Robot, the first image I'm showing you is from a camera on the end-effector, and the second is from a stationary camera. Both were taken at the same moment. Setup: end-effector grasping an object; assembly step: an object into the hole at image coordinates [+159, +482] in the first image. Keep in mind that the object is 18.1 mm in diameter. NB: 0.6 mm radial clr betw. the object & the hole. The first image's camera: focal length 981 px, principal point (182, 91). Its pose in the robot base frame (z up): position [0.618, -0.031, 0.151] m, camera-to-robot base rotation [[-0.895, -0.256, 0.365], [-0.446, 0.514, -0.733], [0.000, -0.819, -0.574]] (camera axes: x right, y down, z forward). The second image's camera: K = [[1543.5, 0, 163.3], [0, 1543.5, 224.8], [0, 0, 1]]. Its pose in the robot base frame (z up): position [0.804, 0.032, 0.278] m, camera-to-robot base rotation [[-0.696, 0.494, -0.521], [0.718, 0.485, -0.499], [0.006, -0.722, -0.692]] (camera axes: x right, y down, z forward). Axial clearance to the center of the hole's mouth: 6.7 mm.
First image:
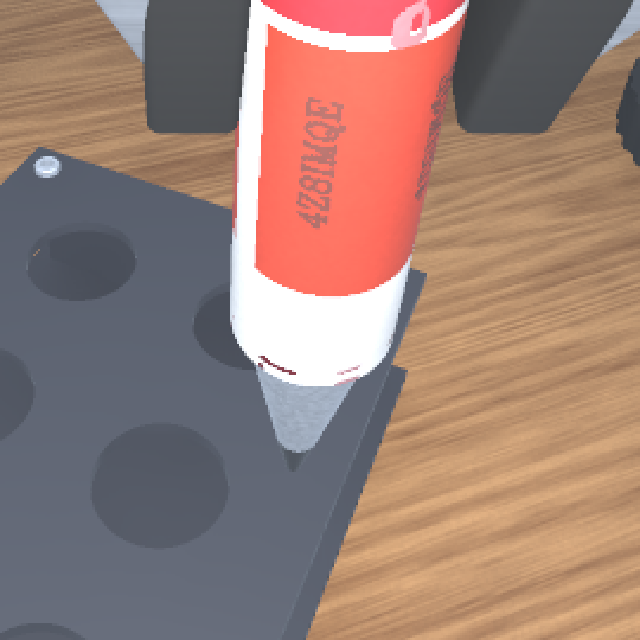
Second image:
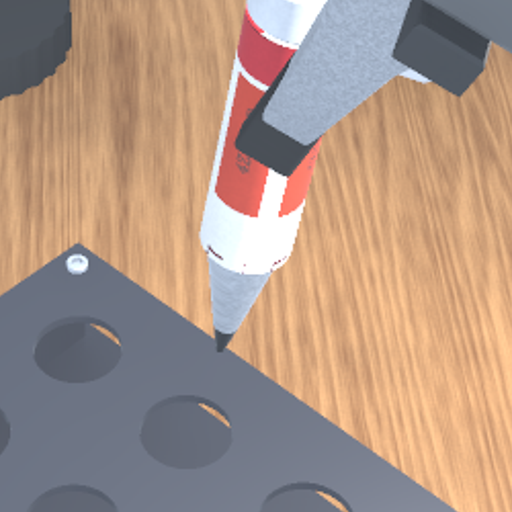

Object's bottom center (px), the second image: (220, 349)
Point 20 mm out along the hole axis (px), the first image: (157, 389)
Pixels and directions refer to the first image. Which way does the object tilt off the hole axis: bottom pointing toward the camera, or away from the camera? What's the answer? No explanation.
Away
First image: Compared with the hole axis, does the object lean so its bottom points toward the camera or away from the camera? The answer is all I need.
Away
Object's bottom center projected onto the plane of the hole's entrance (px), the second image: (219, 370)
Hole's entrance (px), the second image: (186, 431)
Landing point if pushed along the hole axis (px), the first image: (289, 493)
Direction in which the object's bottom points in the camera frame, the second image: [-0.12, 0.68, 0.72]
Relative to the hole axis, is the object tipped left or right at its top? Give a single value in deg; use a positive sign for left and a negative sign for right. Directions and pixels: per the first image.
0
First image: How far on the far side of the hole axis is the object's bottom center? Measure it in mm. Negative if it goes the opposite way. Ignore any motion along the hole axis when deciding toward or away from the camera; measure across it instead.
-0.5
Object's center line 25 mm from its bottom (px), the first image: (305, 360)
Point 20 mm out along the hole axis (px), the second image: (187, 367)
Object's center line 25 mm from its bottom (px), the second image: (238, 270)
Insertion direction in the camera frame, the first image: [0.00, 0.82, 0.57]
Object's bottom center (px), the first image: (293, 464)
